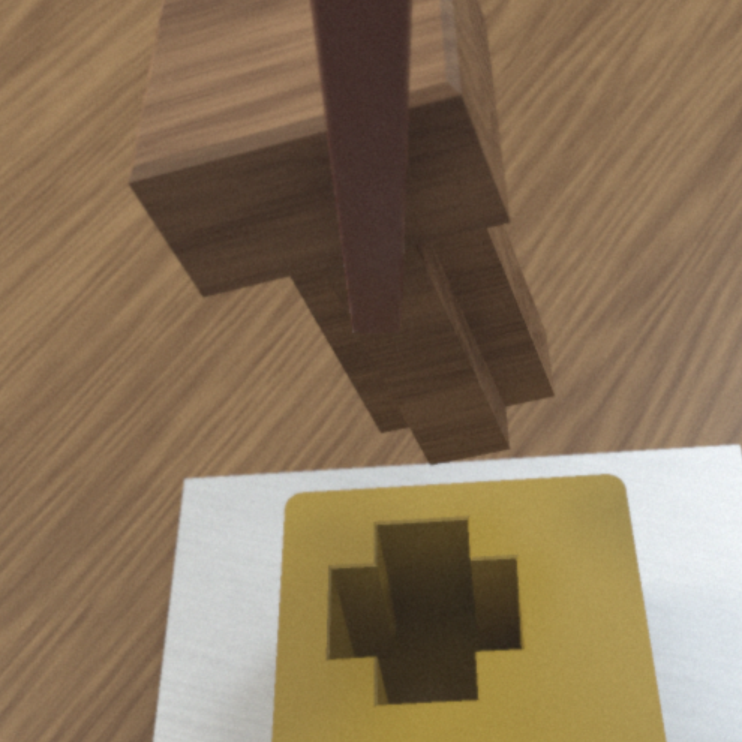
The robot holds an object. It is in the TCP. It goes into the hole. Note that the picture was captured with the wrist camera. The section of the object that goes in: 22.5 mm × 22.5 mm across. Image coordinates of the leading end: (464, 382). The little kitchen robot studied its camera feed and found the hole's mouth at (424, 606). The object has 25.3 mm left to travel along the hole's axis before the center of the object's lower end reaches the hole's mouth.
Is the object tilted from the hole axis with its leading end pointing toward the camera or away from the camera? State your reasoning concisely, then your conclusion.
If it were straight, the object would be seen about 36° from end-on
It's seen about 39° from end-on
Its tail end leans 39 - 36 = 3° away from the camera, so its leading end points toward the camera
Final answer: toward
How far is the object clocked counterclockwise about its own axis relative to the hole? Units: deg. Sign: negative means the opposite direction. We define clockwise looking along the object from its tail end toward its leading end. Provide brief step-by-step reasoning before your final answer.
Across its leading end, its midline runs from (380, 401) to (550, 363)
Matched to the hole, that would run from (380, 400) to (550, 364)
So it's rolled about 1° counterclockwise
Final answer: +1
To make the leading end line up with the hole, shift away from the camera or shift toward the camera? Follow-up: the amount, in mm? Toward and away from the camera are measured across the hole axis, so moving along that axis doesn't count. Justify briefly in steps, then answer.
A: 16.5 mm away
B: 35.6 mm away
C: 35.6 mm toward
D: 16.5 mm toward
Leading end at (464, 382), hole at (424, 606)
Gap along the axis ≈ 25.3 mm
Pushed straight in, it lands at (474, 489)
Its miss has a component of 110.2 px away from the camera
Scale that way ≈ 6.69 px/mm
Offset = 110.2 / 6.69 = 16.5 mm
Final answer: D
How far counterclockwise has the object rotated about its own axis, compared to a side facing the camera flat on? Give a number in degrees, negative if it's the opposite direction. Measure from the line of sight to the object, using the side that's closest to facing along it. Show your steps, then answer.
Across its leading end, its midline runs from (380, 401) to (550, 363)
Square to the camera, that would run from (384, 421) to (543, 344)
So it's rolled about 17° clockwise
Final answer: -17
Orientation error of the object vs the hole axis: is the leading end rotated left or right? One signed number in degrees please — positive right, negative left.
+13
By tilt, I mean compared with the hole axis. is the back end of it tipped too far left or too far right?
left
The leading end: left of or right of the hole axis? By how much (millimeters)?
right, 8.7 mm
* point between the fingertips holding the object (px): (373, 187)
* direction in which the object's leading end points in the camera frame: [0.32, 0.69, 0.66]
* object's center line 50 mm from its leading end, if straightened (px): (436, 84)
